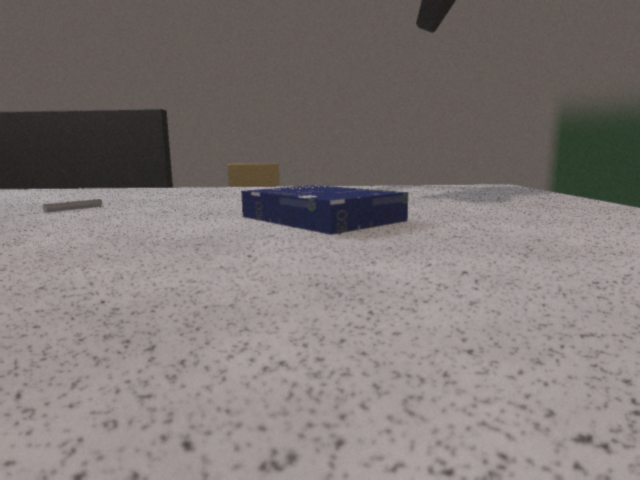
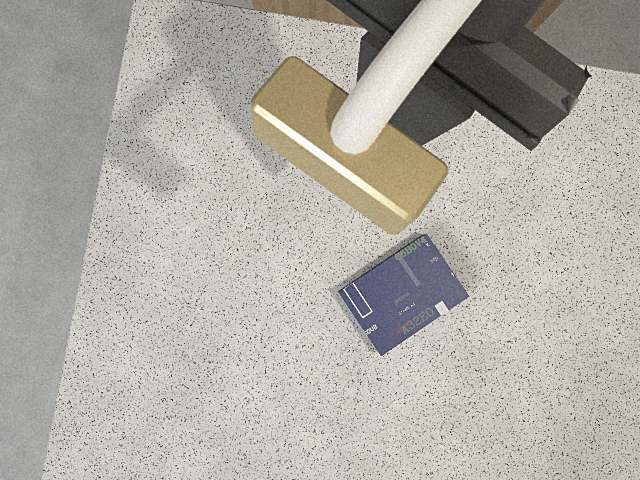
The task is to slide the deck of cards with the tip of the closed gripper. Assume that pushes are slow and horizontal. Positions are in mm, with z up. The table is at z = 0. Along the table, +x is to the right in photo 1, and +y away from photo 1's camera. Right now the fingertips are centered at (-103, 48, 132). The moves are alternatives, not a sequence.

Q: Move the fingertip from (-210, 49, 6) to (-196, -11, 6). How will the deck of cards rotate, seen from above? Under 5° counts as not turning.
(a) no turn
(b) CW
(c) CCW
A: c

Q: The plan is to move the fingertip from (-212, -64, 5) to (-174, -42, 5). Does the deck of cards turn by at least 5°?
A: Yes.

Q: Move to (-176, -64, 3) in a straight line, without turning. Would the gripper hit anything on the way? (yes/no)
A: yes

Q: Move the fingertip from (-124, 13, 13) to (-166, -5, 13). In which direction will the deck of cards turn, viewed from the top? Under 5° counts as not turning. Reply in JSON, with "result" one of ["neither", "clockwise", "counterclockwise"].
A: {"result": "neither"}

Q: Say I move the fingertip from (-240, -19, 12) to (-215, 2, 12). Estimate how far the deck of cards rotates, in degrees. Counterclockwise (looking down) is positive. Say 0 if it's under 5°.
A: -19
